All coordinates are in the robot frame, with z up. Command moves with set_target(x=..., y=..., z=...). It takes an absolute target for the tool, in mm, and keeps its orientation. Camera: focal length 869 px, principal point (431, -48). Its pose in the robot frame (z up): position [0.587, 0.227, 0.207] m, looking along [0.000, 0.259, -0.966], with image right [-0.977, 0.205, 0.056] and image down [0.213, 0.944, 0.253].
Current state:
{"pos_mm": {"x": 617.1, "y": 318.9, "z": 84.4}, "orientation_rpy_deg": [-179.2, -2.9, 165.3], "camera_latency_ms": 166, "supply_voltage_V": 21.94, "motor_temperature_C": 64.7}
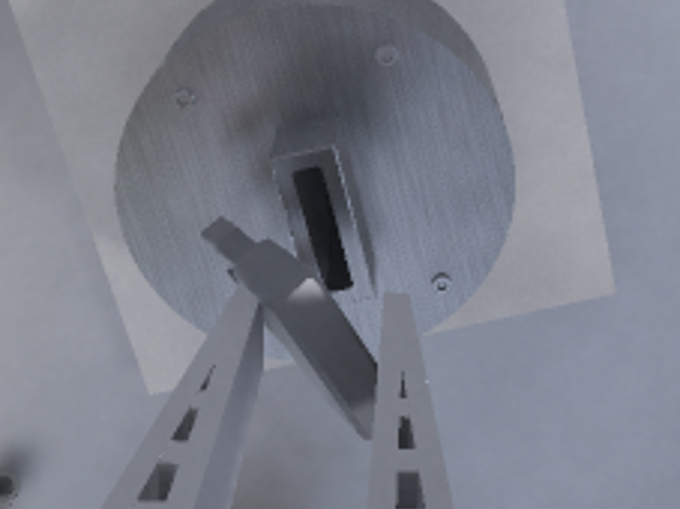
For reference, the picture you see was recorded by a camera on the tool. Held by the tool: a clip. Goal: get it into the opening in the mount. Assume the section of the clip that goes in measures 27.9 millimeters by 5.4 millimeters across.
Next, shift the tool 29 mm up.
set_target(x=617.1, y=318.9, z=113.4)
